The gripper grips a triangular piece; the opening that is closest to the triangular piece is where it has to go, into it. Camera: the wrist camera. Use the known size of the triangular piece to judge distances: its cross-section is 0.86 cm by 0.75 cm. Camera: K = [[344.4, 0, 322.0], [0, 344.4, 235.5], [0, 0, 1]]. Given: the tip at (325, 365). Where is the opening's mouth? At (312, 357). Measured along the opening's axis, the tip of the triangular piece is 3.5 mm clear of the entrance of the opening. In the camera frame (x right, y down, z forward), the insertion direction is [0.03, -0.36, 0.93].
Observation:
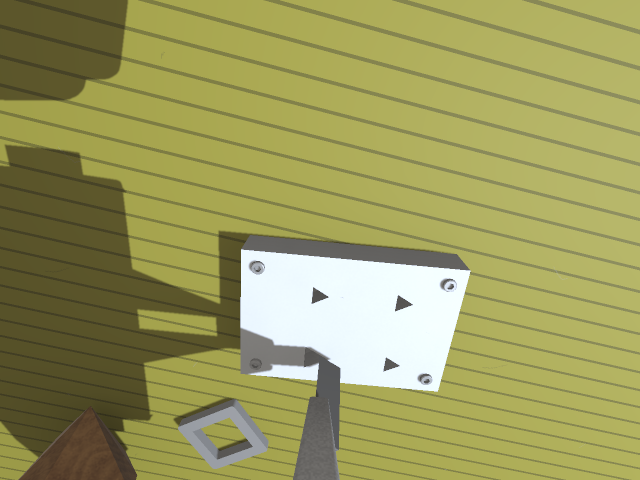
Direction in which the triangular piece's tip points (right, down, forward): [0.06, -0.39, 0.92]
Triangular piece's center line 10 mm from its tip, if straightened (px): (325, 388)
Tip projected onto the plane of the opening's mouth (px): (326, 358)
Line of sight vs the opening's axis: 41°

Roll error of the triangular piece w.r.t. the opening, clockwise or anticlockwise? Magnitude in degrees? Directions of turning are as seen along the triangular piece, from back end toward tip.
0°

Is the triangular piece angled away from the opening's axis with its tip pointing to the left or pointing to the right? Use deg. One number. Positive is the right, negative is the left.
2
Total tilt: 3°
